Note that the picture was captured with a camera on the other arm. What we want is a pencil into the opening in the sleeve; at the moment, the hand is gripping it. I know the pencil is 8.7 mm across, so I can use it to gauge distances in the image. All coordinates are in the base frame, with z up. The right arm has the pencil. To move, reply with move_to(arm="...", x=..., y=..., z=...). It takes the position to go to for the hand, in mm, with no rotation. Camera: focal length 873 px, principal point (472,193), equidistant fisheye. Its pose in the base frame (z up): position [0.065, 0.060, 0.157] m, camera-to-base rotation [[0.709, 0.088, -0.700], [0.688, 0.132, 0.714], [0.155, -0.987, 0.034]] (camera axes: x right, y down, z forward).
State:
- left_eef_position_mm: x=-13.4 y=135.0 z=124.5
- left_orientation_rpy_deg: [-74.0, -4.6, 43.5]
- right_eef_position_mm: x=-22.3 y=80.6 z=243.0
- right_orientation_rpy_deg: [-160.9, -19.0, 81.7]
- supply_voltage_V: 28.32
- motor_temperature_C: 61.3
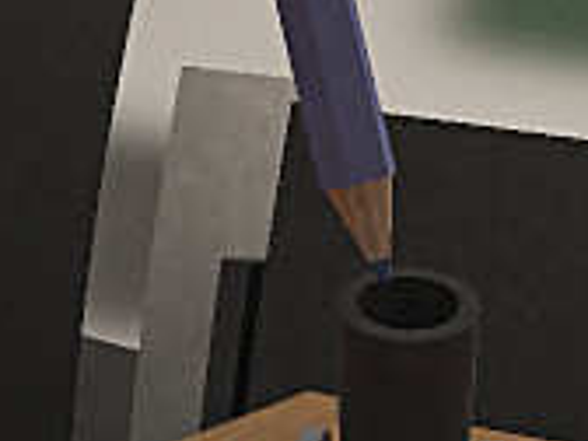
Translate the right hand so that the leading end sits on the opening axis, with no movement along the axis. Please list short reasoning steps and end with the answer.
Now at x=-22.3 y=80.6 z=243.0
Move by x=2.3 y=1.5 z=0.0
x: -22.3 + 2.3 = -20.0
y: 80.6 + 1.5 = 82.1
z: 243.0 + 0.0 = 243.0
Final answer: move_to(arm="right", x=-20.0, y=82.1, z=243.0)

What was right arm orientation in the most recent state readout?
[-160.9, -19.0, 81.7]

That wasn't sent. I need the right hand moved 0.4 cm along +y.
move_to(arm="right", x=-22.3, y=84.6, z=243.0)
